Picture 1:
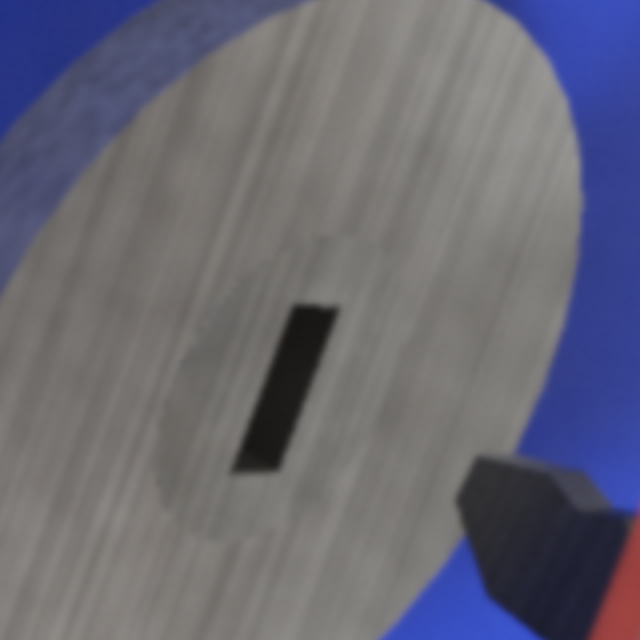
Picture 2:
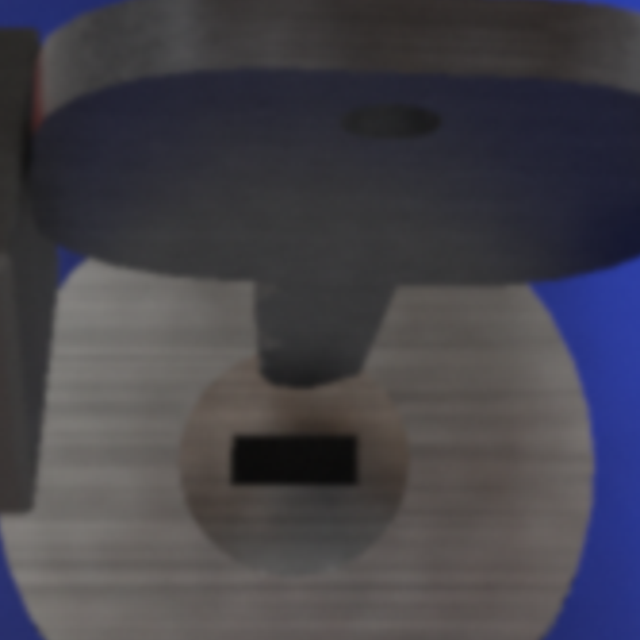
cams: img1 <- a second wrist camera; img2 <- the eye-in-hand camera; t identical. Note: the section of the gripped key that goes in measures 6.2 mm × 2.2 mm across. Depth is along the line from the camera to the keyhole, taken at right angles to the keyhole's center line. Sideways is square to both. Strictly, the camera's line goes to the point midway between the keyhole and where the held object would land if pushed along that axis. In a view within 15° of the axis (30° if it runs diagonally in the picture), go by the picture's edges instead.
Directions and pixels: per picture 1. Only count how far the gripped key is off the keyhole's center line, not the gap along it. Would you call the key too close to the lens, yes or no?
No

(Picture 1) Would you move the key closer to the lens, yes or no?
Yes

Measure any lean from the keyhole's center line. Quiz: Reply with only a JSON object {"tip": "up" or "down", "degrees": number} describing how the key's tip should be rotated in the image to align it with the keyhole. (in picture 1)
{"tip": "down", "degrees": 6}

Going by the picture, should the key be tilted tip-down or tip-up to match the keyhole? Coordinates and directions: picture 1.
tip-down

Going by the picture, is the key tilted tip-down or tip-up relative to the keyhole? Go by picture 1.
tip-up
